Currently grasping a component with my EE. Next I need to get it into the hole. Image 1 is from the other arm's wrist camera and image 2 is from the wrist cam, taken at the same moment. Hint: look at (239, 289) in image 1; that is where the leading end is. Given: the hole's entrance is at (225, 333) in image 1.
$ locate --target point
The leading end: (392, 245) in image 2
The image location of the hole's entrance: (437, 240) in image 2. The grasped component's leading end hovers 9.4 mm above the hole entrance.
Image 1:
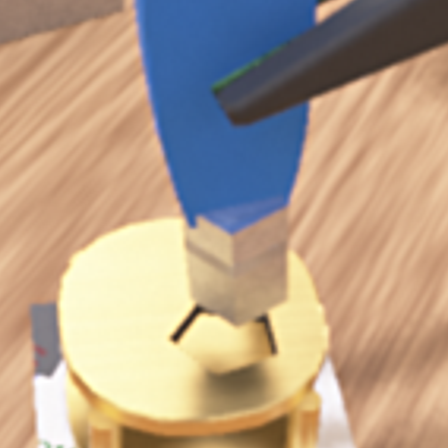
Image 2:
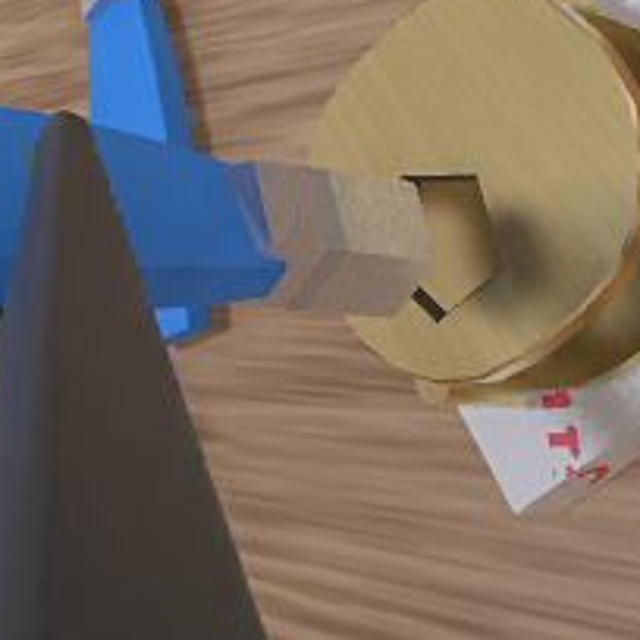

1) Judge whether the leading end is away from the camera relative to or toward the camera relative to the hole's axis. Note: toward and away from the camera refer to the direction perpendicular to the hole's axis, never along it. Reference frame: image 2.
Toward
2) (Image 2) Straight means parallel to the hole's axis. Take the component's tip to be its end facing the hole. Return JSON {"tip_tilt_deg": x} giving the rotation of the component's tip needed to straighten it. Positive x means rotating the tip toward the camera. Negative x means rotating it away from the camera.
{"tip_tilt_deg": -10}
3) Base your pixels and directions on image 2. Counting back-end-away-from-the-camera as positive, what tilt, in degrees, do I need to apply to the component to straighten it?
-10 degrees
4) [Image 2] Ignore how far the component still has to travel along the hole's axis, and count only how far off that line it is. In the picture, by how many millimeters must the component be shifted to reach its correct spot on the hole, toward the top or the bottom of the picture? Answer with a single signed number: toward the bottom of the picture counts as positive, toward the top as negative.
-1.4 mm
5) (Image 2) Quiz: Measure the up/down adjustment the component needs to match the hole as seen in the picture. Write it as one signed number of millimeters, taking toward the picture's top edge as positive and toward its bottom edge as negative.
+1.4 mm
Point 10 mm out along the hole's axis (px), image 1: (227, 287)
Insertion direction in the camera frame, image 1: [0.01, 0.68, 0.73]
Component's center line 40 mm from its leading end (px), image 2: (80, 209)
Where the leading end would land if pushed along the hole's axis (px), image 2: (444, 253)
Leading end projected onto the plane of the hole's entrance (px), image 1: (237, 333)
